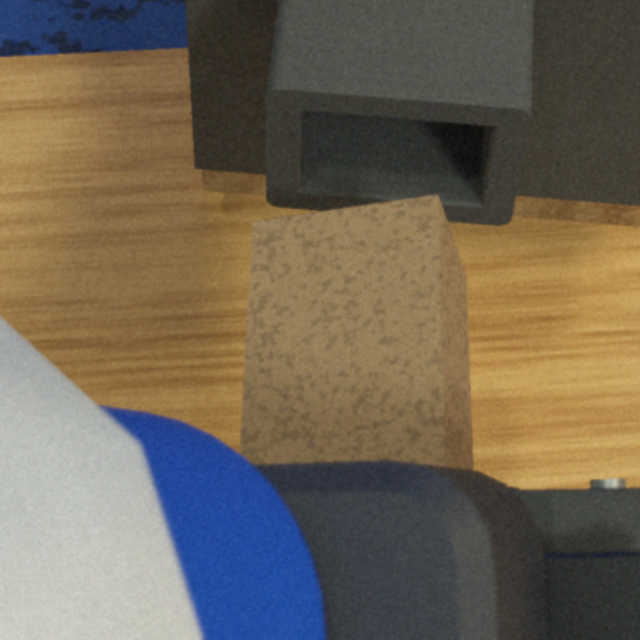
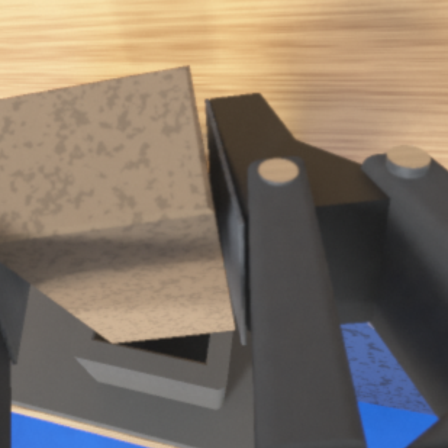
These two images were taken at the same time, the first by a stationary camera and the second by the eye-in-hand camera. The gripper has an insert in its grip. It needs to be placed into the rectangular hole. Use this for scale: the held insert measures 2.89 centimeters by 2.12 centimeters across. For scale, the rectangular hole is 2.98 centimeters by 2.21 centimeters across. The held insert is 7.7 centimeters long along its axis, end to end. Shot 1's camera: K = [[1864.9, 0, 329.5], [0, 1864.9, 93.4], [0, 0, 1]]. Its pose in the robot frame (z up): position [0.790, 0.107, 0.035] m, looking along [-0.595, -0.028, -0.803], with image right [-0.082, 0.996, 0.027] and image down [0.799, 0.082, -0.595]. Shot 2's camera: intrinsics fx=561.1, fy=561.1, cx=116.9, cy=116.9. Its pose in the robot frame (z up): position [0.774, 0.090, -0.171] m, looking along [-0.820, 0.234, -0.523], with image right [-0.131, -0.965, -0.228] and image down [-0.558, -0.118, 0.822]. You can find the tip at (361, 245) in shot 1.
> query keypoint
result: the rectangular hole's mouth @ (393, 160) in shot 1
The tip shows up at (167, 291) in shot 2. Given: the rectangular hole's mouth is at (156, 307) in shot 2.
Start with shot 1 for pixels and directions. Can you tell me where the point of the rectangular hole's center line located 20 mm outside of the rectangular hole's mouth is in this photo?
(385, 267)

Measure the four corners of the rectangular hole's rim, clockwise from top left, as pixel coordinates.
(301, 112), (493, 128), (480, 205), (299, 190)

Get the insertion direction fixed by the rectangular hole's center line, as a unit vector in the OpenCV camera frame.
[0.08, -0.80, 0.60]

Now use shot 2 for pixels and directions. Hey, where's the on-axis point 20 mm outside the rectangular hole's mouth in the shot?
(150, 284)

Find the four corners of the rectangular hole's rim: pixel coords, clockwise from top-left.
(112, 258), (218, 278), (206, 363), (93, 338)

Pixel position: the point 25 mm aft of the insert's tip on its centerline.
(151, 262)

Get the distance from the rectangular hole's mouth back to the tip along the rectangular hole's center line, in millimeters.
16.4

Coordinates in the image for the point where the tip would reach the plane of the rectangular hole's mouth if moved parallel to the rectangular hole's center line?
(171, 309)

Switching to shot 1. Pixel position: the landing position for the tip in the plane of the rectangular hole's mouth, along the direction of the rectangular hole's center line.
(368, 159)

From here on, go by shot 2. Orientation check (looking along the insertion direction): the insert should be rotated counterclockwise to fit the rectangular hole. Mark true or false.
False

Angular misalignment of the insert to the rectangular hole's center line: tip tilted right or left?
Right

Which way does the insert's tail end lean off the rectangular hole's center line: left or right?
Left

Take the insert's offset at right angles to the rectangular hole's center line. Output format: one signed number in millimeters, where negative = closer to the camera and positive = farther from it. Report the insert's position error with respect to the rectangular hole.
-1.4

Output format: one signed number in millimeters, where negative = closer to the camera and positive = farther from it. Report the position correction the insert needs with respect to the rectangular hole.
1.4

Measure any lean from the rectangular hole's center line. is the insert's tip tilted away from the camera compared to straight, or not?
yes

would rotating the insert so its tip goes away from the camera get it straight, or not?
no
